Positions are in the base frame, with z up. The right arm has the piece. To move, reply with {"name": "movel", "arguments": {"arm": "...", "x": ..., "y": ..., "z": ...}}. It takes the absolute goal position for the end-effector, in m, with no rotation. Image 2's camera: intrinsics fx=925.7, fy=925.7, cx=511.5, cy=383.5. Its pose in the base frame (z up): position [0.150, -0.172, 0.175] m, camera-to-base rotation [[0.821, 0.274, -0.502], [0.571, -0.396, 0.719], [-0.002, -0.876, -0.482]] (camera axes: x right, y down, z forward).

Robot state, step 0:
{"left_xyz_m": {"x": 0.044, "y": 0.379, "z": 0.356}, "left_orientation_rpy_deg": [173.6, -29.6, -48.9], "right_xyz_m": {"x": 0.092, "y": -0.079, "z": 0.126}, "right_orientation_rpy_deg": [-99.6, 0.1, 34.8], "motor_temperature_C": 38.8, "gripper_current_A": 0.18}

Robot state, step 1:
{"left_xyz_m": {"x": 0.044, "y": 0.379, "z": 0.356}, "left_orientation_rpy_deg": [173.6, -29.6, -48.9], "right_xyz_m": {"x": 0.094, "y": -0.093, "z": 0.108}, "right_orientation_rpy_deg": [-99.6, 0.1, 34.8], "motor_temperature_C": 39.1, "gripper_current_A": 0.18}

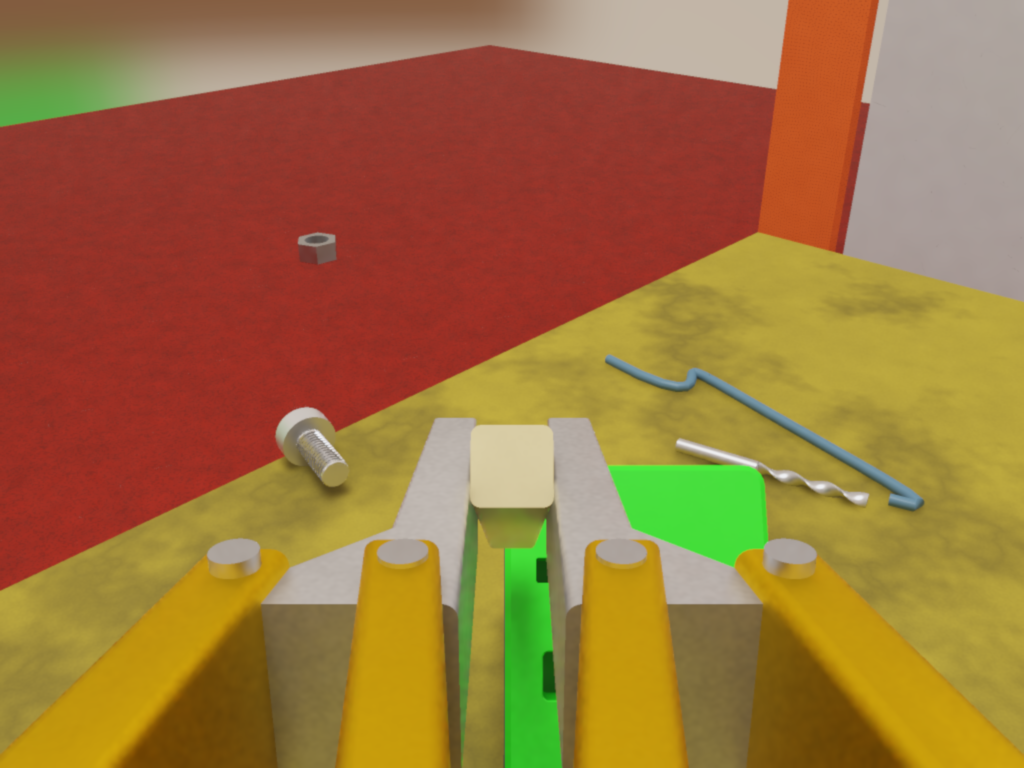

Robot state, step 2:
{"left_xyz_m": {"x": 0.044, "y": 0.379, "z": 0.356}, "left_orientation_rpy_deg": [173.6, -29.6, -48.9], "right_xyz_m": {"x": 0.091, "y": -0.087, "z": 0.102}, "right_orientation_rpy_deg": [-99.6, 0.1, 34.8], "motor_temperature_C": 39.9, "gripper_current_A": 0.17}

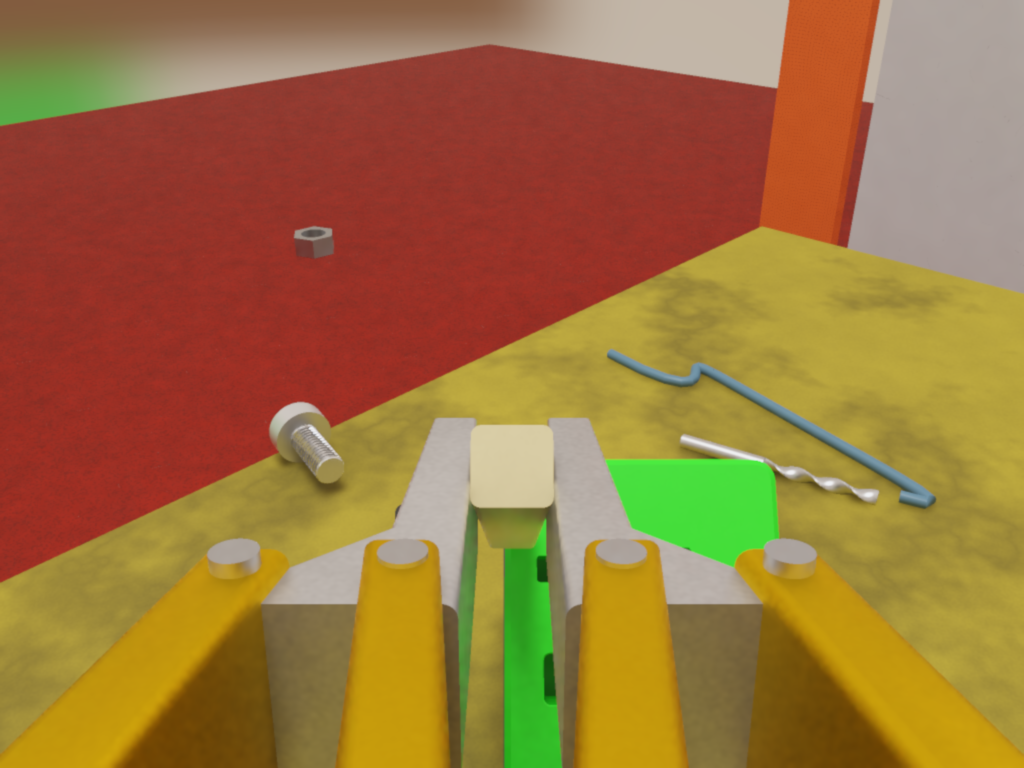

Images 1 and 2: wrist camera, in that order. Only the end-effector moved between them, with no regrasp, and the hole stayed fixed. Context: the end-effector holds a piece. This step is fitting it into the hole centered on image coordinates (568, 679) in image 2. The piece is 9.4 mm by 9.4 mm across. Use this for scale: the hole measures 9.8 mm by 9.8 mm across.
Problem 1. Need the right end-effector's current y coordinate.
-0.087
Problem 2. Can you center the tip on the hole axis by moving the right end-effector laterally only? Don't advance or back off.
{"name": "movel", "arguments": {"arm": "right", "x": 0.112, "y": -0.097, "z": 0.080}}
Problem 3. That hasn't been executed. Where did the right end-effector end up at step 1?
{"x": 0.094, "y": -0.093, "z": 0.108}
